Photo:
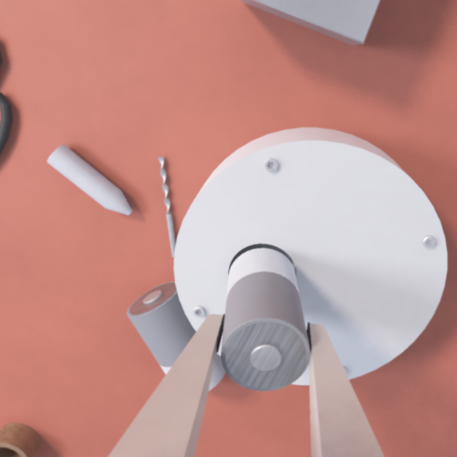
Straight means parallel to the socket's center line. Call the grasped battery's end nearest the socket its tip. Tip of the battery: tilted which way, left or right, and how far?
5° to the left

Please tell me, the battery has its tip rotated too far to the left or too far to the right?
Too far to the left.

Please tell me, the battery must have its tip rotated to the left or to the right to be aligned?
To the right.
